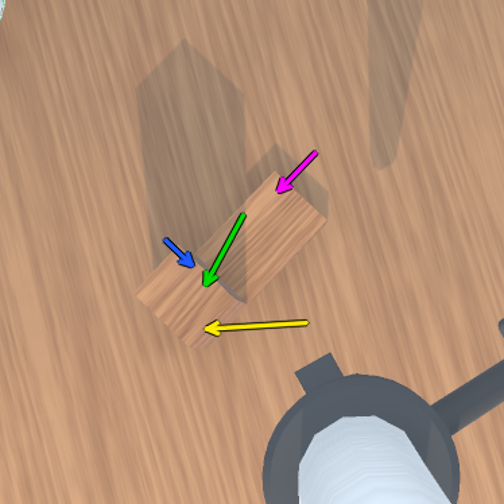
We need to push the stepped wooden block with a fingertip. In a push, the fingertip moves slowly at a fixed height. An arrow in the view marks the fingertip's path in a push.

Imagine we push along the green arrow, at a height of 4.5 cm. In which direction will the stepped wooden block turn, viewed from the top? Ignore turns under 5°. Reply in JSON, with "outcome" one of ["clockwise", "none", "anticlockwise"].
{"outcome": "none"}
